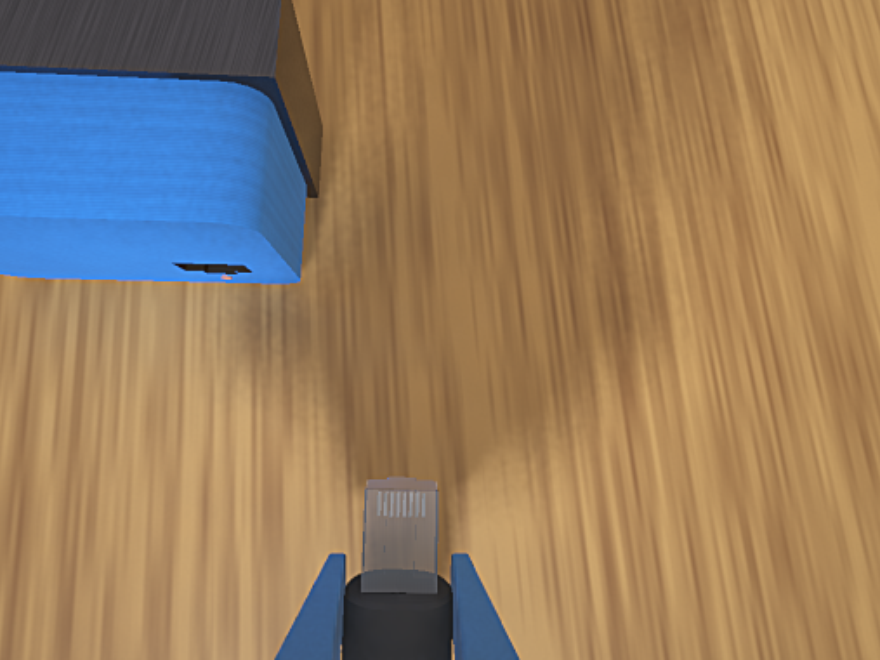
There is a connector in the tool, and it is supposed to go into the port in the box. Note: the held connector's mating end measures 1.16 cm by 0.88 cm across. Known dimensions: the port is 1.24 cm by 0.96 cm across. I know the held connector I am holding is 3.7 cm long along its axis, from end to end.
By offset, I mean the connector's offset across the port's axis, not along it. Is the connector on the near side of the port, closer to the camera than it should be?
Yes

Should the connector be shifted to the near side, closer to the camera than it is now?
No

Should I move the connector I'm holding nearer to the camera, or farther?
I should move it farther.

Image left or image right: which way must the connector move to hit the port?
Image left

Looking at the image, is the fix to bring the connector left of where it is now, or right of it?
The fix is to bring it left.

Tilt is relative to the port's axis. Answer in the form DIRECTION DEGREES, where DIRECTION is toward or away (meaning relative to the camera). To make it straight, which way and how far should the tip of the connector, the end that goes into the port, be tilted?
away 2.5

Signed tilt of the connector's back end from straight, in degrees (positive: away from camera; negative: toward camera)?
+2.5°

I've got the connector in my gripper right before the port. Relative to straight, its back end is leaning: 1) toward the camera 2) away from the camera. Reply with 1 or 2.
2
